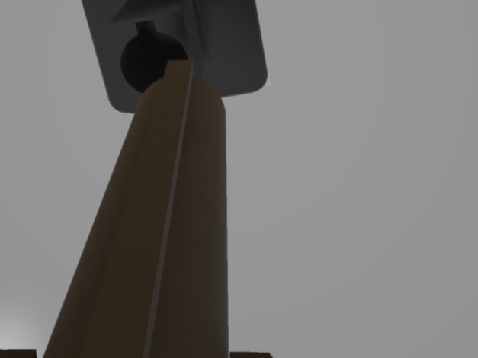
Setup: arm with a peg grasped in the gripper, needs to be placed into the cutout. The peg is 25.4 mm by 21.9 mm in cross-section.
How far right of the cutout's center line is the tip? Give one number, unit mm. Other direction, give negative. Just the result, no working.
+11
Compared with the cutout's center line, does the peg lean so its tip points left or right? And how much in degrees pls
0 degrees
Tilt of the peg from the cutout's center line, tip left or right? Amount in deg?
0 degrees
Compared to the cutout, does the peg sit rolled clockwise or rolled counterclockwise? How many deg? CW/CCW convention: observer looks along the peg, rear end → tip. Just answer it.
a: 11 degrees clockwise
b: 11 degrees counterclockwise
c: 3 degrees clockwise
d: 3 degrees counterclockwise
a
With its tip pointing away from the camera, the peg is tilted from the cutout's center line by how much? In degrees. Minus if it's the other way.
0
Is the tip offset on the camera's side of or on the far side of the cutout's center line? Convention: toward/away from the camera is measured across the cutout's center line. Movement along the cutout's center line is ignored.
Camera's side
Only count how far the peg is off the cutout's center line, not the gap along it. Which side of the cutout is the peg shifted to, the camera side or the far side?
The camera side, 5 mm.
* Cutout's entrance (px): (154, 64)
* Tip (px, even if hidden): (181, 114)
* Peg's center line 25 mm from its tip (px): (172, 165)
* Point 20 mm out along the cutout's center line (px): (146, 86)
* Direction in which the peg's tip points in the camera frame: [0.01, -0.33, 0.95]
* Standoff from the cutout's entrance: 43 mm
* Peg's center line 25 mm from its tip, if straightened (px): (172, 165)
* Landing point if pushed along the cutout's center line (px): (191, 59)
